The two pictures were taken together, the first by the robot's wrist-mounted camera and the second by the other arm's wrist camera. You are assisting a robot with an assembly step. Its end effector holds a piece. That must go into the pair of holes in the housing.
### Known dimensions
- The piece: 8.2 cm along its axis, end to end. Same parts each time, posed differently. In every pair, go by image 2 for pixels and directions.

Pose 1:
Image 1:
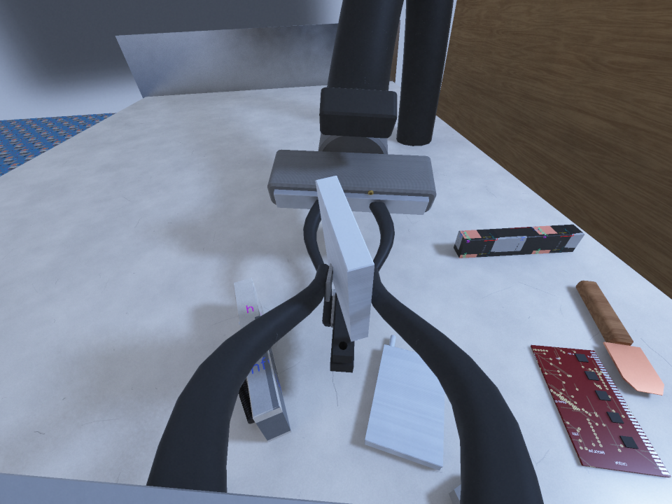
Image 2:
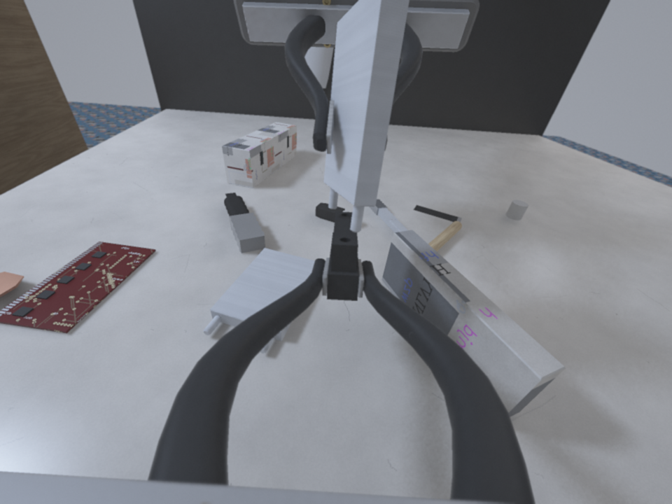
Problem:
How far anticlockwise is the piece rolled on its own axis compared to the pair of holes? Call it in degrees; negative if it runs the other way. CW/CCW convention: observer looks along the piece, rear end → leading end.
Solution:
19
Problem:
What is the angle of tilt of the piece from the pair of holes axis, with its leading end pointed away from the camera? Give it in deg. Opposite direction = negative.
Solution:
-3
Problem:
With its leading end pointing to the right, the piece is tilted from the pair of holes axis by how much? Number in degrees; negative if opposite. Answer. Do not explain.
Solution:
-4
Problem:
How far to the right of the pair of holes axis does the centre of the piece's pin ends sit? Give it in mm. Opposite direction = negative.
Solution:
-1.5
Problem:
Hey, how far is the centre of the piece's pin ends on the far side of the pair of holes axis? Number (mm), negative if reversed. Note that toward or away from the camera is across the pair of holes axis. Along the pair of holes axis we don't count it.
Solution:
-2.9
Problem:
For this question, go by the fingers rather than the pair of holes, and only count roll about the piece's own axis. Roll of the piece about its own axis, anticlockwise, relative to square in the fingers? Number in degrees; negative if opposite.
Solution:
19

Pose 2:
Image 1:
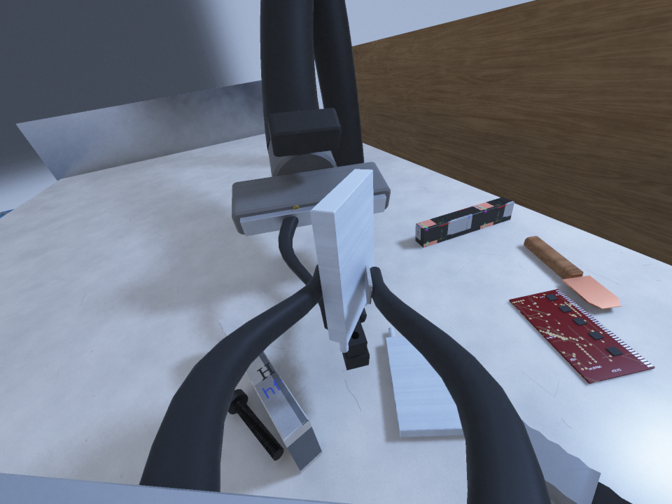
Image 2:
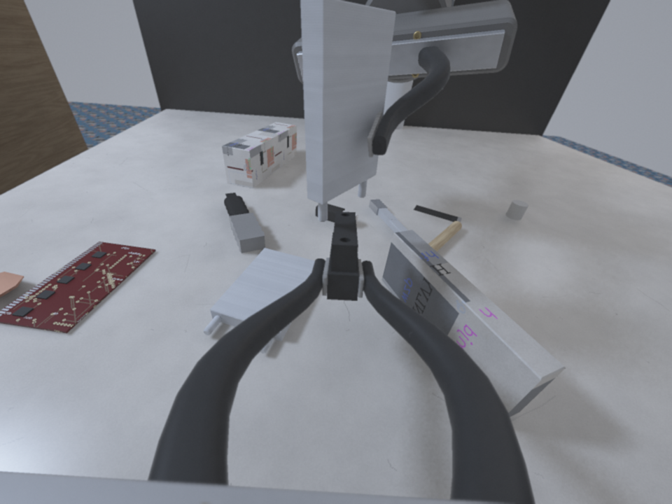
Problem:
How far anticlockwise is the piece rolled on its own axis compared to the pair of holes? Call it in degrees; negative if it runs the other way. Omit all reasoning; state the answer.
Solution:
-35
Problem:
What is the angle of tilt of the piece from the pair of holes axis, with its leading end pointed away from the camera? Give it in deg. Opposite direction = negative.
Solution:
11
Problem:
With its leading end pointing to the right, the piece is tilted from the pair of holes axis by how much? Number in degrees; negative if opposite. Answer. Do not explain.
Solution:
0
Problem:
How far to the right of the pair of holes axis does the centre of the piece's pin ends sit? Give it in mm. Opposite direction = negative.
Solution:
-1.4
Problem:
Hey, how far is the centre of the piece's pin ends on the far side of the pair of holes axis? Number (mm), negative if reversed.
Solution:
14.2
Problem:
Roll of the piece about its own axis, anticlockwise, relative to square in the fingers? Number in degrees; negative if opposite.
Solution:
-19

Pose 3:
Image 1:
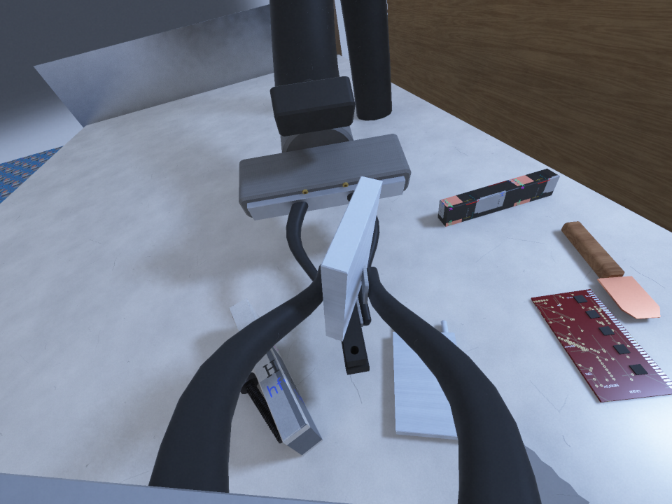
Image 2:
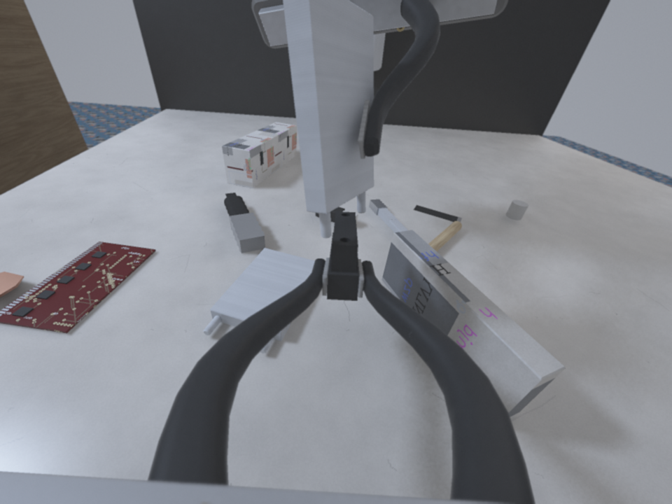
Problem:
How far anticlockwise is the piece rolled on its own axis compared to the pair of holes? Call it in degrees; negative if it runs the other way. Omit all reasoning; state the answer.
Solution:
-28
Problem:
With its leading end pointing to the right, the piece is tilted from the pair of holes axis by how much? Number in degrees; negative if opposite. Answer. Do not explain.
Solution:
6
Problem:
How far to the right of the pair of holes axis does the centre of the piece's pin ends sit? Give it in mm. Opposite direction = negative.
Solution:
0.2
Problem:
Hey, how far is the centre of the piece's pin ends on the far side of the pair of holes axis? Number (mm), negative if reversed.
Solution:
-6.1
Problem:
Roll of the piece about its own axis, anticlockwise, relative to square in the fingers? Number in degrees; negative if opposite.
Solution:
-15

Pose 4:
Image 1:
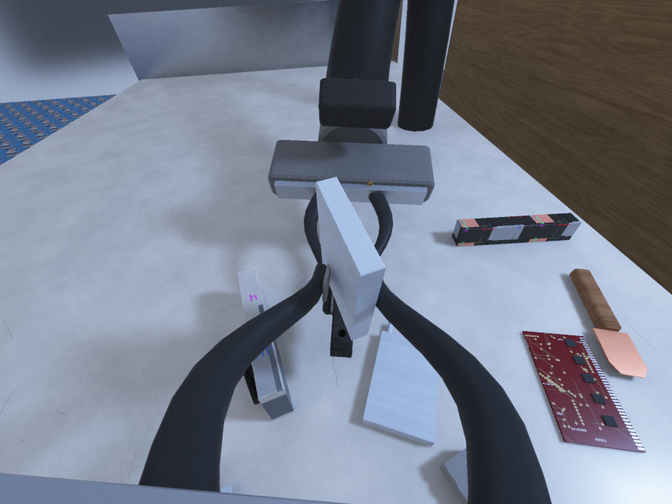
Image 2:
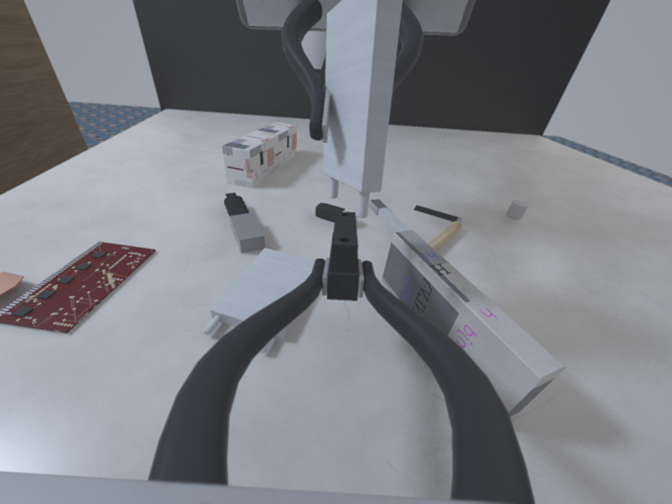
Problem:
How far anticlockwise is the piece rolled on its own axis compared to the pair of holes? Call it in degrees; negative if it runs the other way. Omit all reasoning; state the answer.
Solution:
24
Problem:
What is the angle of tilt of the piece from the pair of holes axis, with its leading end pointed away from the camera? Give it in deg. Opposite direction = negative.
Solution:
-1
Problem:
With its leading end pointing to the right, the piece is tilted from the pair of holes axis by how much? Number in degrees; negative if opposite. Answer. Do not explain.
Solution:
0
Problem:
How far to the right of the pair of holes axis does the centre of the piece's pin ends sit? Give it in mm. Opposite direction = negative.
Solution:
0.1
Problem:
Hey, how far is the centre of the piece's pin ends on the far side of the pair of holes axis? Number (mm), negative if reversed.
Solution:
5.0
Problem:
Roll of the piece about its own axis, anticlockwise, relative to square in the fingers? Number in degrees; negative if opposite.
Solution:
24

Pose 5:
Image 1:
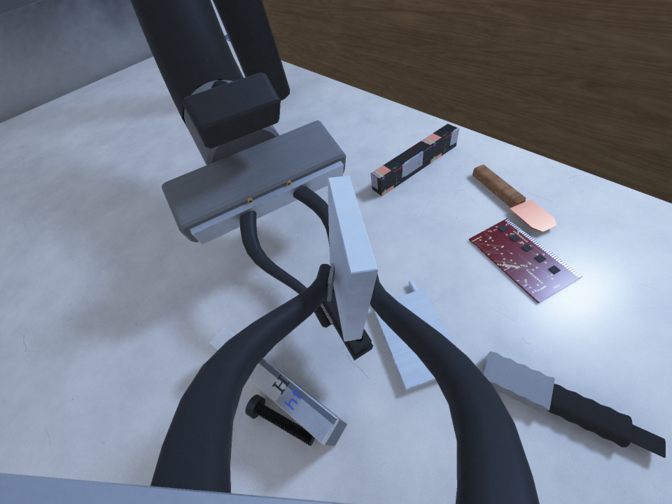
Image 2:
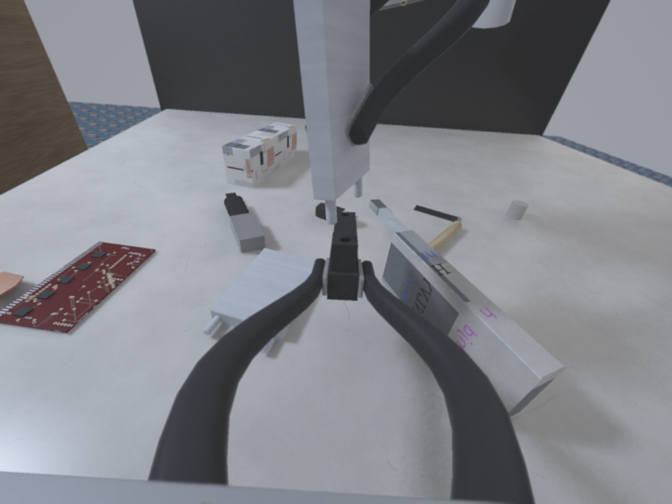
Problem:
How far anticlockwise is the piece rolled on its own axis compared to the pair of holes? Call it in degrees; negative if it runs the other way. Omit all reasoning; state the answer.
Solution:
-21
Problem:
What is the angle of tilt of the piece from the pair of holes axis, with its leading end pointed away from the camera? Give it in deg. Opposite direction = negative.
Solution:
5
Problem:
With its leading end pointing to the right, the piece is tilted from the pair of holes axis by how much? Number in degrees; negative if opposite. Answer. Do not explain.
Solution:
5
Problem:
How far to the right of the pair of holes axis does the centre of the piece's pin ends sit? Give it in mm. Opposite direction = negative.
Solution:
0.0
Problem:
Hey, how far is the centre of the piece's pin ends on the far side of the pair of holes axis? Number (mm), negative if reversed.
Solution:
0.0
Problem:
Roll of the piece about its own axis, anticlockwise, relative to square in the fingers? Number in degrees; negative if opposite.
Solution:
14

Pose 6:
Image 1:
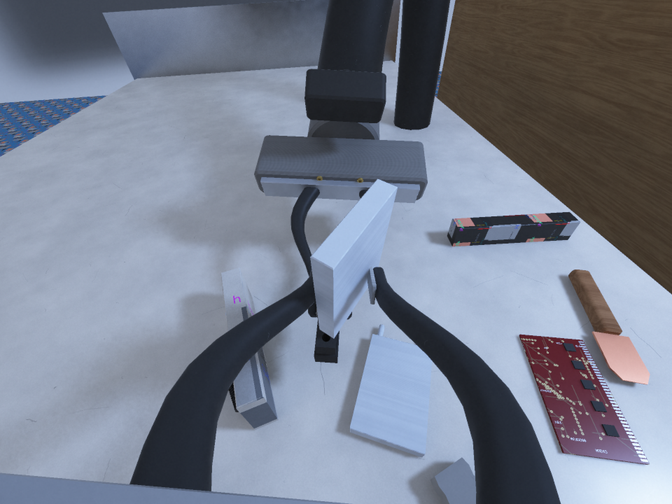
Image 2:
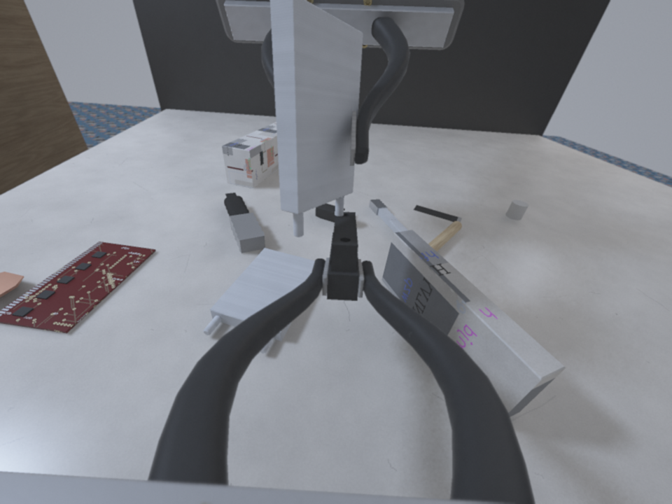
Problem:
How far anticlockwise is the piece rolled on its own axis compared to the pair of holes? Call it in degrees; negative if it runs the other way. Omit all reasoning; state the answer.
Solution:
-30
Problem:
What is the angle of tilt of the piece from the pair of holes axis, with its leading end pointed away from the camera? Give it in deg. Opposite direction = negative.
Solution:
0
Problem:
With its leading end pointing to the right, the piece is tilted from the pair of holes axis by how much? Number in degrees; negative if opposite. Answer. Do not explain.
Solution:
0
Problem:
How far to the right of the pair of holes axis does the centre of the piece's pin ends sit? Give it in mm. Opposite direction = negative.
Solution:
-12.2
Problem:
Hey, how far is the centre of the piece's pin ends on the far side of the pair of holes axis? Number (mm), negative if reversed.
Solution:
0.0
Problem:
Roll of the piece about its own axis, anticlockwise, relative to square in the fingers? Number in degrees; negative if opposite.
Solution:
-30
